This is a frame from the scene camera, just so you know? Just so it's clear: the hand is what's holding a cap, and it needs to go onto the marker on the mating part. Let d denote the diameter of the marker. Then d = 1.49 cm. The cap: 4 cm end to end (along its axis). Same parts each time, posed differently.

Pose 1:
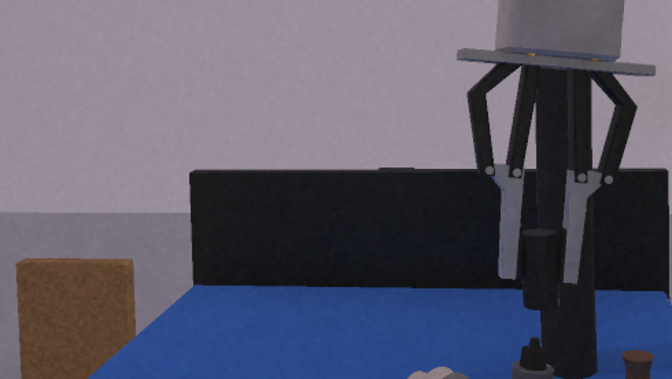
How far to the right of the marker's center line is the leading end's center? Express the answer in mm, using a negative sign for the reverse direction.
1.9
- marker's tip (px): [535, 338]
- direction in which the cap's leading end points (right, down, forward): [0.05, 1.00, 0.01]
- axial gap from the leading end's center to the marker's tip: 18.0 mm

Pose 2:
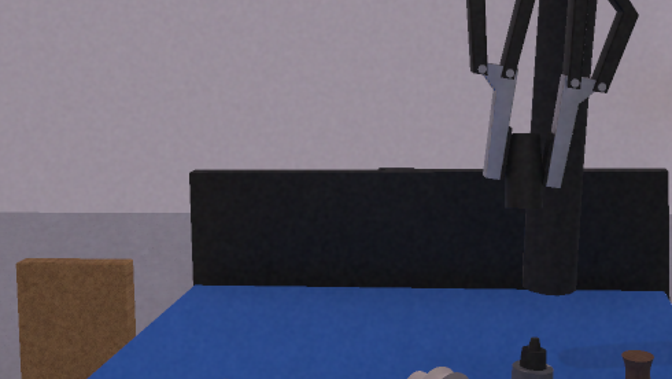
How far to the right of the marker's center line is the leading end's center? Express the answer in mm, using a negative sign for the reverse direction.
-11.6
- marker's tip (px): [535, 338]
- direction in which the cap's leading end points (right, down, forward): [-0.01, 0.99, -0.14]
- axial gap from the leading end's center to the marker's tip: 70.8 mm

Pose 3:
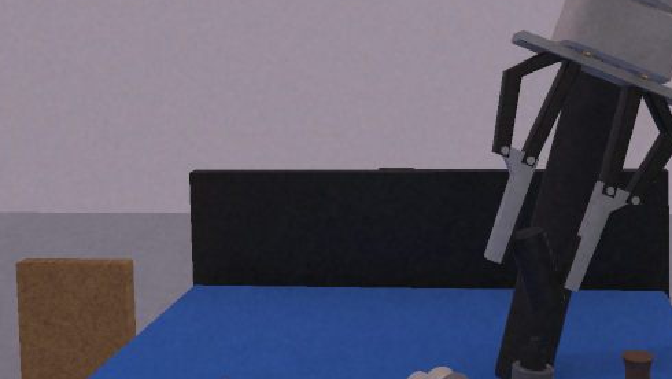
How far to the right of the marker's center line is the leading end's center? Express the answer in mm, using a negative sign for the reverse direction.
5.0
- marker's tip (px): [535, 338]
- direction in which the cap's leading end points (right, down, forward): [0.29, 0.96, 0.03]
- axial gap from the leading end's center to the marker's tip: 20.0 mm

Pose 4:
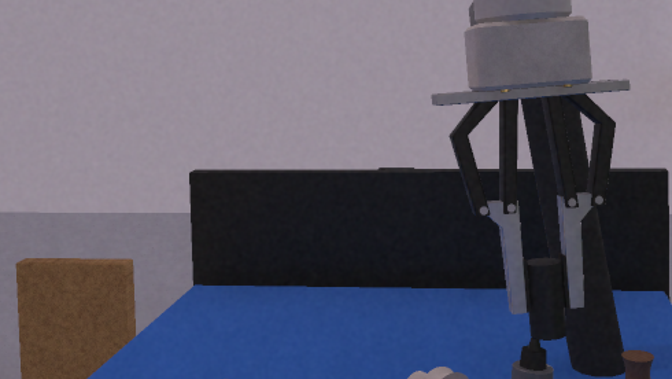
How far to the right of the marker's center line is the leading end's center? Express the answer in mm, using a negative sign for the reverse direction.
7.1
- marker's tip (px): [535, 338]
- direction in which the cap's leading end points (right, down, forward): [0.08, 1.00, -0.01]
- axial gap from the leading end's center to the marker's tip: 2.2 mm

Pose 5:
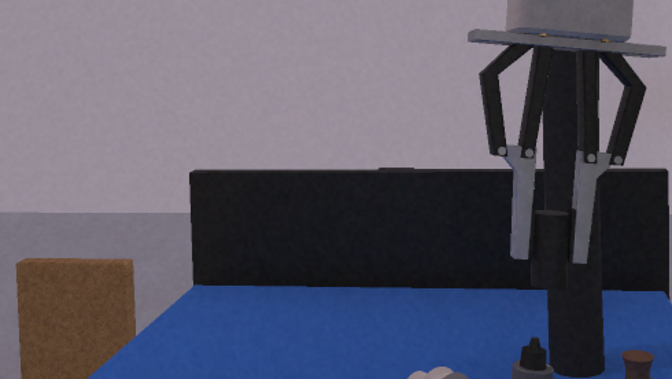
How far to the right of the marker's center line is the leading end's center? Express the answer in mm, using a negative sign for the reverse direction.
5.0
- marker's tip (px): [535, 338]
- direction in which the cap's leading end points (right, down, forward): [-0.03, 1.00, -0.02]
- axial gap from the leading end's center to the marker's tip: 28.8 mm

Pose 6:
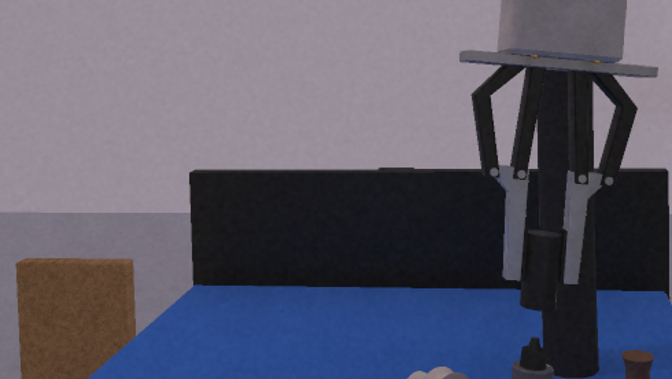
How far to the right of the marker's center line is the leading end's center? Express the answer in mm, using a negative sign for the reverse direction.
0.0
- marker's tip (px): [535, 338]
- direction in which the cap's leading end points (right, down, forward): [-0.08, 1.00, -0.03]
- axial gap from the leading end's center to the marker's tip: 17.1 mm

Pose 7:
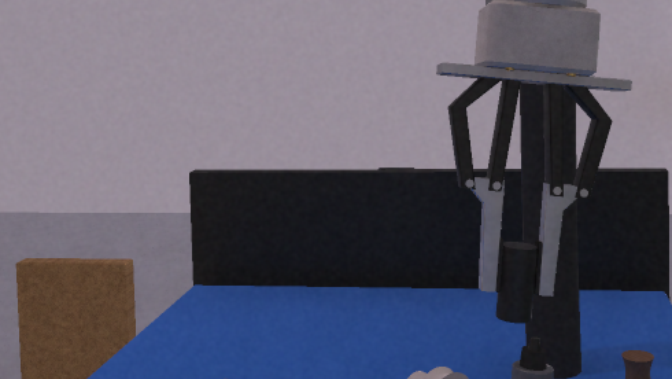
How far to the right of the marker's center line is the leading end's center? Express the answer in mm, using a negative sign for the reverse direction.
-12.6
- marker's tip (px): [535, 338]
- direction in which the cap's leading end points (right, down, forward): [-0.08, 1.00, 0.01]
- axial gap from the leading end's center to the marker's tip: 9.0 mm
